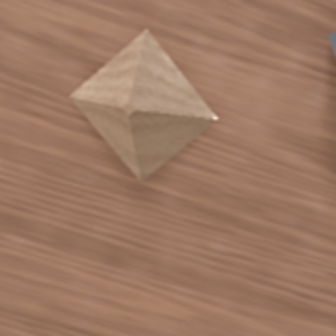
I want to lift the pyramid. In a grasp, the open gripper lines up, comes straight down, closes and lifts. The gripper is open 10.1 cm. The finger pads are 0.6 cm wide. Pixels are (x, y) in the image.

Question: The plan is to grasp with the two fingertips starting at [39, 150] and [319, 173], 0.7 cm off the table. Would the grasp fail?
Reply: Yes.
